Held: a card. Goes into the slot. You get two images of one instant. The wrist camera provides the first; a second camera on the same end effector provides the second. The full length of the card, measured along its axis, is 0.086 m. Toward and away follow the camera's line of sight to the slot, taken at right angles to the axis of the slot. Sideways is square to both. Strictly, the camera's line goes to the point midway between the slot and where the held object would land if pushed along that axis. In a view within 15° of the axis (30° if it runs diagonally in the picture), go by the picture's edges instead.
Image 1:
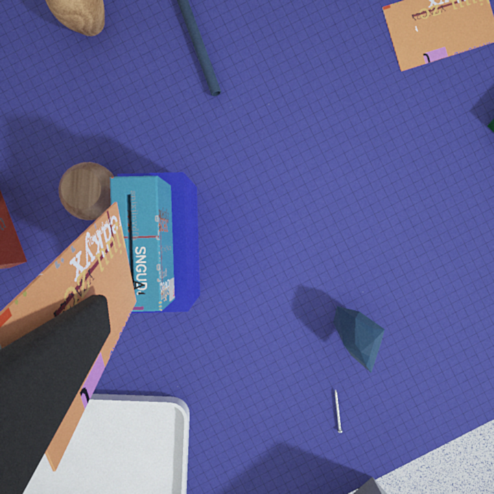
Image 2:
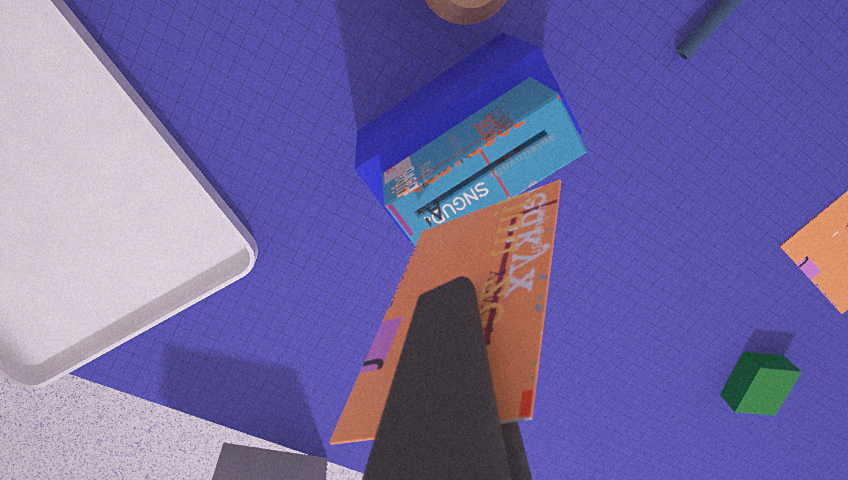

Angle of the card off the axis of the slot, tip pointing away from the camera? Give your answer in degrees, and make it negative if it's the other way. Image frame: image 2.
-1
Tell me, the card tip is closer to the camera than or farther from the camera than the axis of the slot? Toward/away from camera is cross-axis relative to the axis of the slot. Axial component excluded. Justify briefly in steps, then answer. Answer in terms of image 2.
Image 2: tip at (486, 208), slot at (480, 173)
Image 1: tip at (126, 255), slot at (129, 245)
Let g be the gap along the axis, d the offset away from image 2's camera, and s the offset to the right in image 2
s ≈ -4.1 mm
In image 2 it looks 10.9 mm out along the axis: 0.38 g + 0.92 d + 0.03 s = 10.9
In image 1 it looks 2.0 mm out along the axis: 0.31 g - 0.94 d - 0.1 s = 2.0
Solving: g = 18.4 mm, d = 4.4 mm
Answer: farther
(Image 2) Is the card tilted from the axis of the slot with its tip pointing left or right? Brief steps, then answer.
Tip at (486, 208)
30 mm back along its center line: (468, 265)
If it were straight, that would be at (507, 248)
The difference has a component of 42.4 px left
At about 3.43 px/mm, that's 42.4 / 3.43 = 12.4 mm
Its back end leans asin(12.4 / 30) = 24° that way, so its tip points right
Answer: right
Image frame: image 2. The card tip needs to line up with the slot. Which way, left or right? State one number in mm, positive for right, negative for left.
4.1
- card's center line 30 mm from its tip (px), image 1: (104, 289)
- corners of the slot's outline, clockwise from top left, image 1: (126, 194), (130, 194), (133, 296), (129, 296)
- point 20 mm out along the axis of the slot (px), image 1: (116, 246)
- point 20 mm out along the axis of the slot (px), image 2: (492, 193)
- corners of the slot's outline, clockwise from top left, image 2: (416, 211), (545, 129), (547, 134), (419, 215)
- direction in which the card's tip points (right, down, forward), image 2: [0.26, -0.61, 0.75]
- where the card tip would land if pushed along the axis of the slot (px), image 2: (476, 188)
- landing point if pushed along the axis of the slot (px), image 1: (138, 253)
